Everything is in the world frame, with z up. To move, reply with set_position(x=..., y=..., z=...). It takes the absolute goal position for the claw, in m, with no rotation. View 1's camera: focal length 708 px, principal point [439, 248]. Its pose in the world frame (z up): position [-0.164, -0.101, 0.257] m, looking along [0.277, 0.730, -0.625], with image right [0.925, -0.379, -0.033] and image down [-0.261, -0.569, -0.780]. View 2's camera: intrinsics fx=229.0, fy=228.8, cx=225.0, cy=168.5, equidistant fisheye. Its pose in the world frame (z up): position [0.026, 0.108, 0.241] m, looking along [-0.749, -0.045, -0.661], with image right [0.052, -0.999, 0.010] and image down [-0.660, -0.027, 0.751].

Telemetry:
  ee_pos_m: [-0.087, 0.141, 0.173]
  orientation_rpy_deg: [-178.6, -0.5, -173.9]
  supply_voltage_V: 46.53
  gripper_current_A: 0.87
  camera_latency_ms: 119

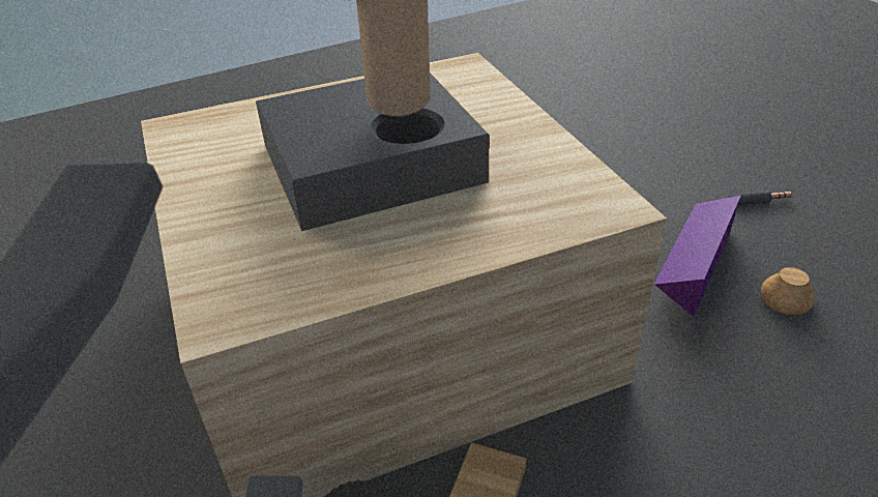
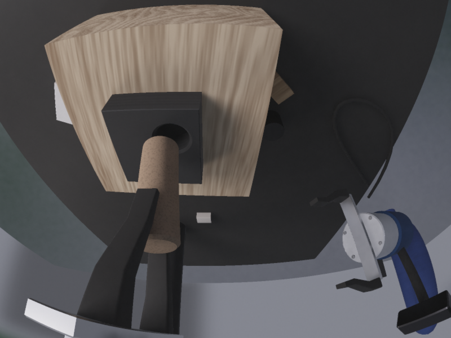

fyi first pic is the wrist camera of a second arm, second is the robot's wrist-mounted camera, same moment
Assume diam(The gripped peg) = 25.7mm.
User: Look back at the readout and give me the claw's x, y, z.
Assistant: [-0.087, 0.141, 0.173]
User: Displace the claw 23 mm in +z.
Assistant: set_position(x=-0.087, y=0.141, z=0.196)
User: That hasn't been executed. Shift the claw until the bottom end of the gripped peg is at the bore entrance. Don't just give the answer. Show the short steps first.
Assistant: Now at [-0.087, 0.141, 0.173]
Move by [0.001, -0.007, -0.008]
x: -0.087 + 0.001 = -0.086
y: 0.141 - 0.007 = 0.134
z: 0.173 - 0.008 = 0.165
So: set_position(x=-0.086, y=0.134, z=0.165)
